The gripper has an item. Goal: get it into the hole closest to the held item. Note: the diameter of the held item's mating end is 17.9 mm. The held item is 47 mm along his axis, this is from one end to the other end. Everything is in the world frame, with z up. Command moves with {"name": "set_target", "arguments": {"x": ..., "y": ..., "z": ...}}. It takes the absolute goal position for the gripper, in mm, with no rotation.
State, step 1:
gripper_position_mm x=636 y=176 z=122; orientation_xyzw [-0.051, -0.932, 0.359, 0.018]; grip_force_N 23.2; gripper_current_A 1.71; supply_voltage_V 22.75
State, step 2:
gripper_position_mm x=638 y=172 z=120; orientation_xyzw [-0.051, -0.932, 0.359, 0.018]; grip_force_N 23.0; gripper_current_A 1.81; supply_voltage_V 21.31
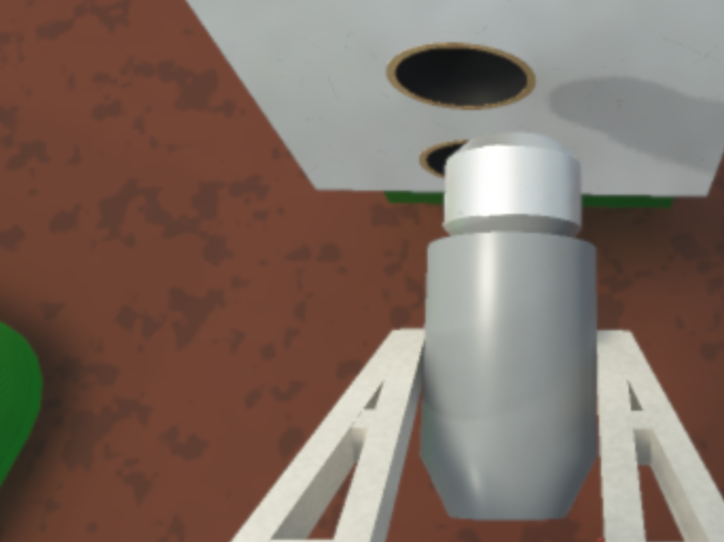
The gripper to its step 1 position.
{"name": "set_target", "arguments": {"x": 636, "y": 176, "z": 122}}
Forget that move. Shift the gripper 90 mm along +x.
{"name": "set_target", "arguments": {"x": 728, "y": 172, "z": 120}}
